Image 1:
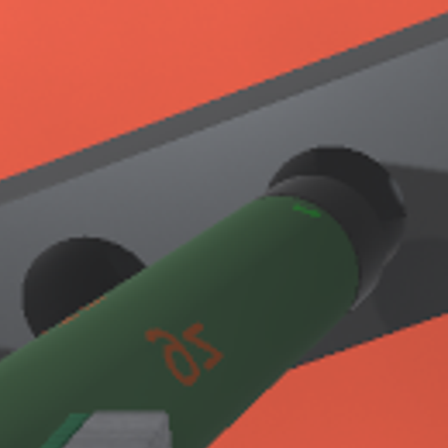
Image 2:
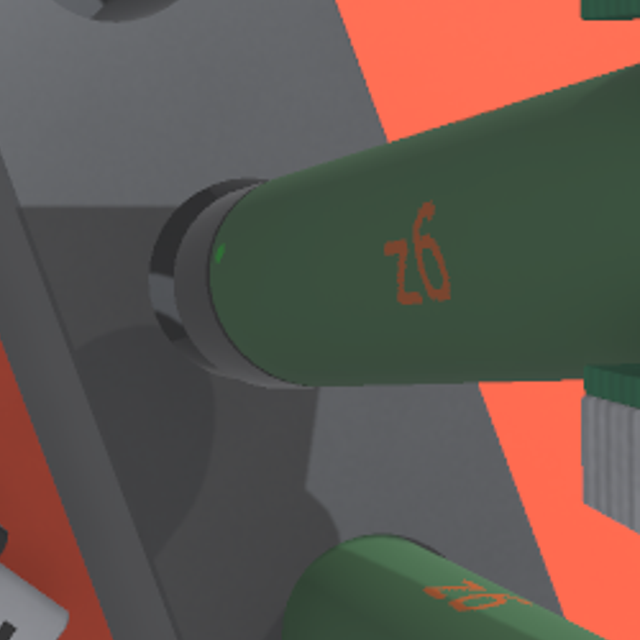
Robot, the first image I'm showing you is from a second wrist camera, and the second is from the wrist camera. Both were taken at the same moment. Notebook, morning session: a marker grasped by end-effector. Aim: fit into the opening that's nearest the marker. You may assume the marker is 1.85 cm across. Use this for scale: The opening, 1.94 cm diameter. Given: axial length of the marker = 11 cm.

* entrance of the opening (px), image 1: (334, 215)
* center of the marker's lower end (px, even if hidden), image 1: (320, 241)
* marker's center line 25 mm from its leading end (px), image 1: (236, 307)
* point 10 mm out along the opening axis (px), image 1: (317, 237)
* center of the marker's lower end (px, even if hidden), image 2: (269, 286)
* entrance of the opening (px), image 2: (248, 278)
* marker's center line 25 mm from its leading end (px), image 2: (384, 267)
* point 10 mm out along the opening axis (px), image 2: (287, 287)
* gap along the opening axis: 8 mm
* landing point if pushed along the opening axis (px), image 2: (237, 278)
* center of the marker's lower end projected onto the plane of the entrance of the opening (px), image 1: (335, 222)

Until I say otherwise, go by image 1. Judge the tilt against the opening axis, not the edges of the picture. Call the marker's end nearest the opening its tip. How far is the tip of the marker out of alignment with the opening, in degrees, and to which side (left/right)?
8 degrees, right

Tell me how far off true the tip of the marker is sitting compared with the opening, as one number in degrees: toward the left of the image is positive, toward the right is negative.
-8°

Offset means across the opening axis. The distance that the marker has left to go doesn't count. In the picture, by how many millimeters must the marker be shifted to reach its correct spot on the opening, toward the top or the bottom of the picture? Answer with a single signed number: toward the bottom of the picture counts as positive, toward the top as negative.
-1 mm

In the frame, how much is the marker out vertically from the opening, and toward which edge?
1 mm, toward the bottom edge

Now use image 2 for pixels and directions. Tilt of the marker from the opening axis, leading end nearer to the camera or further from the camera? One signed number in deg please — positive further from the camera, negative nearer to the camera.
2

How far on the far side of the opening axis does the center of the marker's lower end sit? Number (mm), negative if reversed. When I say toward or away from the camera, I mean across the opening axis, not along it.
-1

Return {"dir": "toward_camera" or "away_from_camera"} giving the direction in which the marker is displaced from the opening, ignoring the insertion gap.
{"dir": "toward_camera"}
